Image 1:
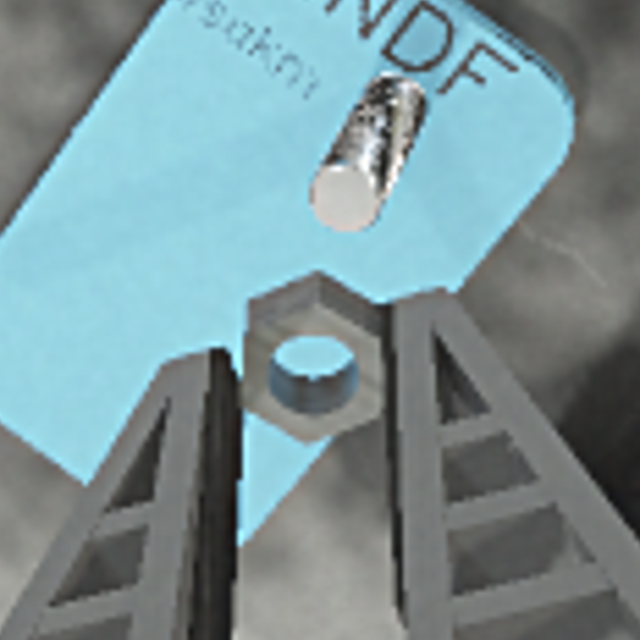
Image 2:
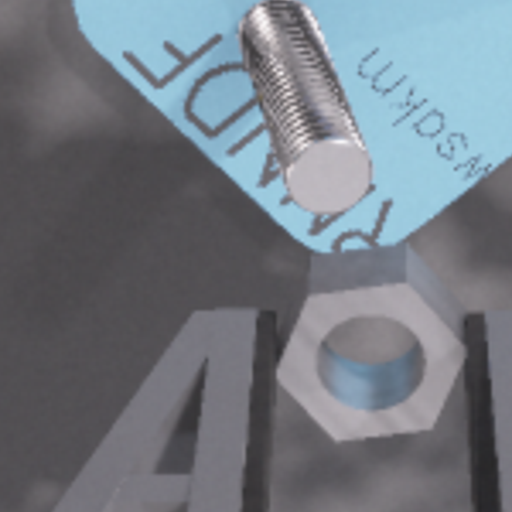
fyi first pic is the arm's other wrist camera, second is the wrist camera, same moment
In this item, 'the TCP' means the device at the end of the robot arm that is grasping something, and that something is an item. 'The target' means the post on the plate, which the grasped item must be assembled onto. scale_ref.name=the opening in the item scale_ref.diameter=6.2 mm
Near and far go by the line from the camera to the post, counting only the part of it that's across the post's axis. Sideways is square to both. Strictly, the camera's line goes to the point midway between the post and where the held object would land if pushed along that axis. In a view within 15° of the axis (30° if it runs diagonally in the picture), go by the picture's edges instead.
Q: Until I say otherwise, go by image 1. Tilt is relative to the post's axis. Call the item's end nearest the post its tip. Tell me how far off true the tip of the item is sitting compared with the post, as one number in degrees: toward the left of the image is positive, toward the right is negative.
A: 13°
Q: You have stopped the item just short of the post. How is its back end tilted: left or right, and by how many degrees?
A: Right, 13°
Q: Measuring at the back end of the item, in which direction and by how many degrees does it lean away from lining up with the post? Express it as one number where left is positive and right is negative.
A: -13°
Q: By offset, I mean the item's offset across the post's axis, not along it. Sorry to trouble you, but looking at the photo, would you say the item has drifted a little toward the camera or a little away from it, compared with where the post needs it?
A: away
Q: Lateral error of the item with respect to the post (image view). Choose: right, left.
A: Right
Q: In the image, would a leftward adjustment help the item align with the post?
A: Yes
